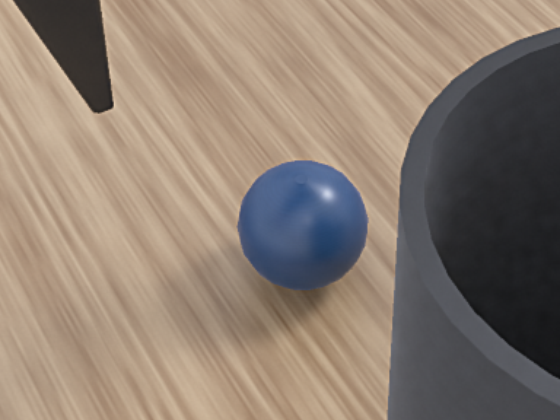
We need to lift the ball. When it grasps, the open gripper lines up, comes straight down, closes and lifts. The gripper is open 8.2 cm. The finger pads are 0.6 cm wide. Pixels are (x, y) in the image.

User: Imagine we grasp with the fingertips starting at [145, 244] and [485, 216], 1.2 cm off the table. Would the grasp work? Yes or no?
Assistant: Yes
